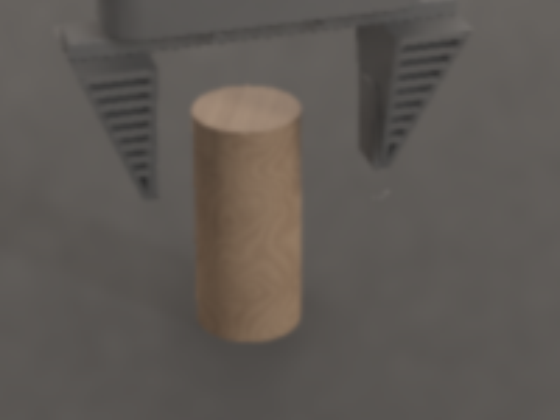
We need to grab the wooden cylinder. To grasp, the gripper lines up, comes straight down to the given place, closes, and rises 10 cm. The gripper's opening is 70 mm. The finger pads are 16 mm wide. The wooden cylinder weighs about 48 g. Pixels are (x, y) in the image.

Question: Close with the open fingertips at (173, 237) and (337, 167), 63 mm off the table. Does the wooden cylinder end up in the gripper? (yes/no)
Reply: no
